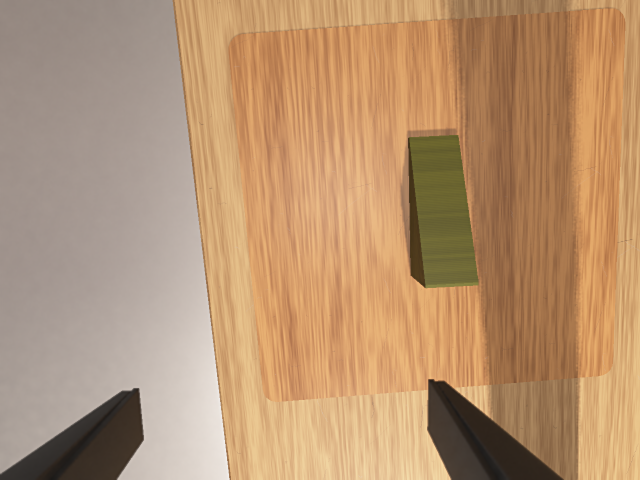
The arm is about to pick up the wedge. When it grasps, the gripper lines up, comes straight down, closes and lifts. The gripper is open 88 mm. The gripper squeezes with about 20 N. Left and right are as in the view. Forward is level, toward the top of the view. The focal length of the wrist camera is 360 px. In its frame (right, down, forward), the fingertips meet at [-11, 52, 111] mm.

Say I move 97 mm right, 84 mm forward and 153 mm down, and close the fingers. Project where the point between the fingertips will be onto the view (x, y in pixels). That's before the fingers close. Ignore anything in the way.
[437, 166]

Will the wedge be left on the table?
No
